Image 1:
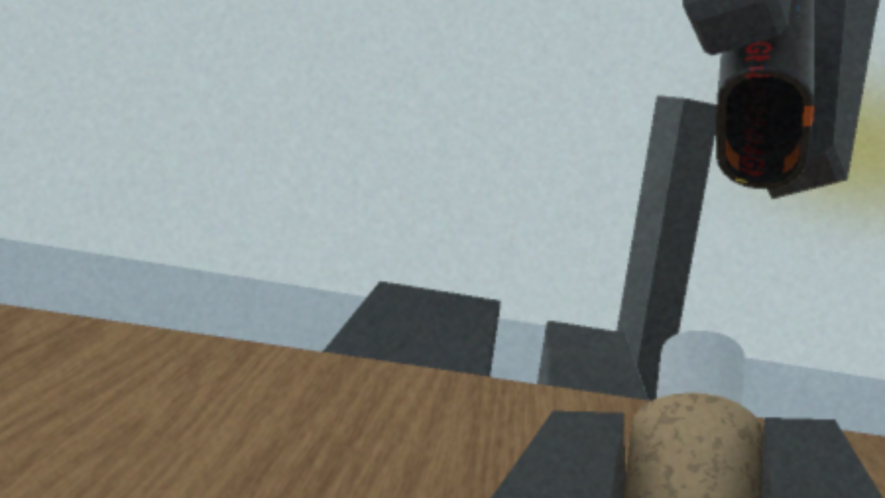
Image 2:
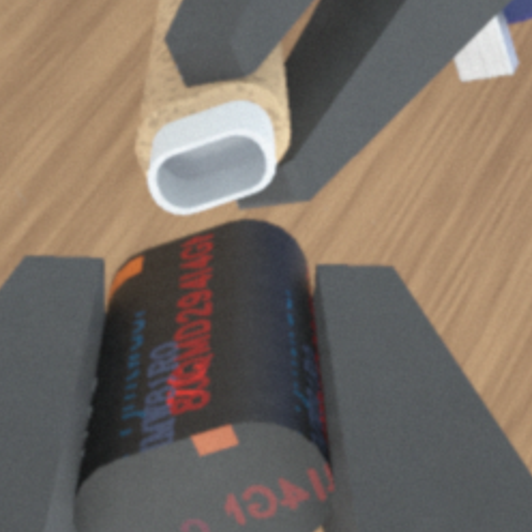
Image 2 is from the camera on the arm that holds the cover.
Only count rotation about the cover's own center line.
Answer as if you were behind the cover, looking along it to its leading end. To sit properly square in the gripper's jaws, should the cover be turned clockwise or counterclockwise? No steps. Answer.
Clockwise
